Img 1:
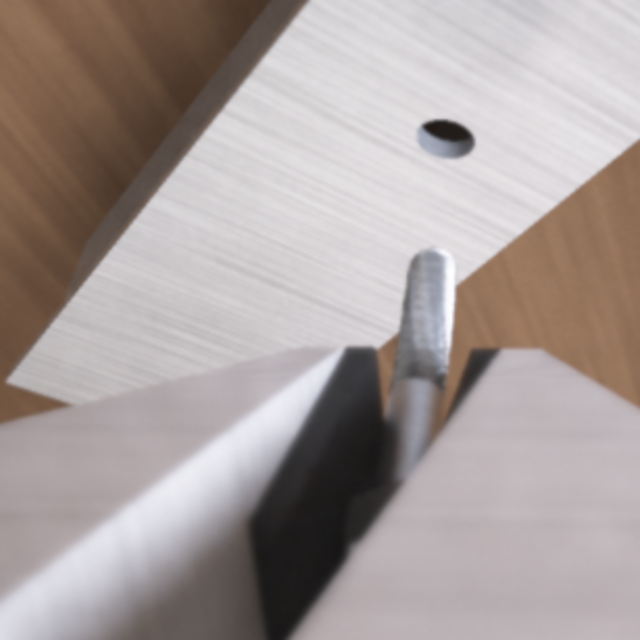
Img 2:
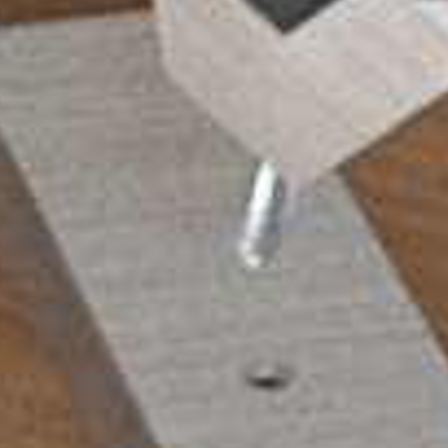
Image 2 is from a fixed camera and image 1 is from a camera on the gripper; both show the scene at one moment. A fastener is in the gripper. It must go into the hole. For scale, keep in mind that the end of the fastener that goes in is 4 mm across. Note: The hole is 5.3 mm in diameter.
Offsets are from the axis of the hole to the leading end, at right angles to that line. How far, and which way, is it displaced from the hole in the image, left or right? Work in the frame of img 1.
1 mm right
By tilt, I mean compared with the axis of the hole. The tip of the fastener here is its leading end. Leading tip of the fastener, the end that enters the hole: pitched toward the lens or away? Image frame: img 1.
Away
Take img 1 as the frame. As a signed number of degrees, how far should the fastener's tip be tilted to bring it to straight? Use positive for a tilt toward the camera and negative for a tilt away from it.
+21°
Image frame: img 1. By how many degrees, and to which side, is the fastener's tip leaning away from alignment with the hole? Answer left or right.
2 degrees, left
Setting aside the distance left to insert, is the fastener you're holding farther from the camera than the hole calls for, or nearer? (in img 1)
Farther
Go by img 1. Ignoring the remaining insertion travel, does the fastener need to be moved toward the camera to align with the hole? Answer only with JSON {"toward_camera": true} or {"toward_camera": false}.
{"toward_camera": true}
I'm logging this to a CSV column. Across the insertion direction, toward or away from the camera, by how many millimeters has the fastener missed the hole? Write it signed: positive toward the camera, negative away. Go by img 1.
-1
